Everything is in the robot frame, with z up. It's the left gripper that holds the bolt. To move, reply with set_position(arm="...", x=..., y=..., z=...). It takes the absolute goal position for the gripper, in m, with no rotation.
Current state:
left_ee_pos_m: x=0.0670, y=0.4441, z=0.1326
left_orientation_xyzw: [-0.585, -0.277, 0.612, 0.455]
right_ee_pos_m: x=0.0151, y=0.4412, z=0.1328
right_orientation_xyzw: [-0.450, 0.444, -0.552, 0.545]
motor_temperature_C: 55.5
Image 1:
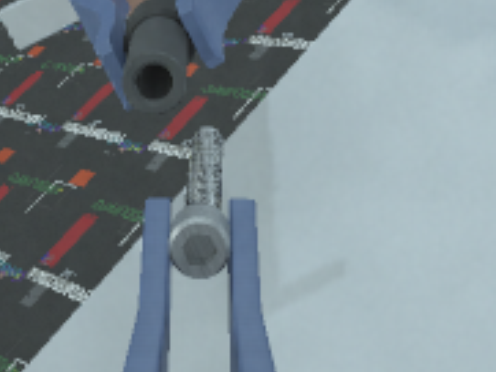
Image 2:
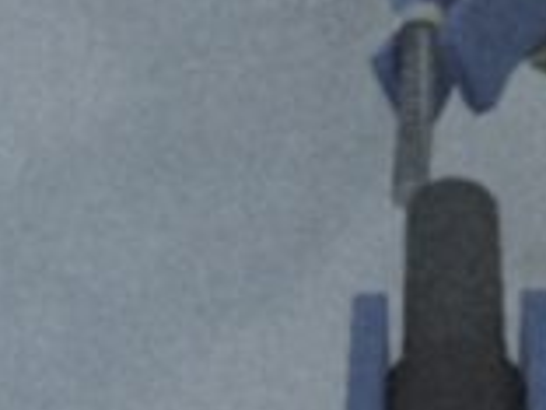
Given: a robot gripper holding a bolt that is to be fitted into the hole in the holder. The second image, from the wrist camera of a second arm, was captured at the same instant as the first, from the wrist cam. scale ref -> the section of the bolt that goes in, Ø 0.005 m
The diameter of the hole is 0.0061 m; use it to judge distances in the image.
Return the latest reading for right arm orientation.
[-0.450, 0.444, -0.552, 0.545]
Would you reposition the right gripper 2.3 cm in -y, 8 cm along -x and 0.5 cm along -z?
set_position(arm="right", x=-0.0649, y=0.4182, z=0.1278)
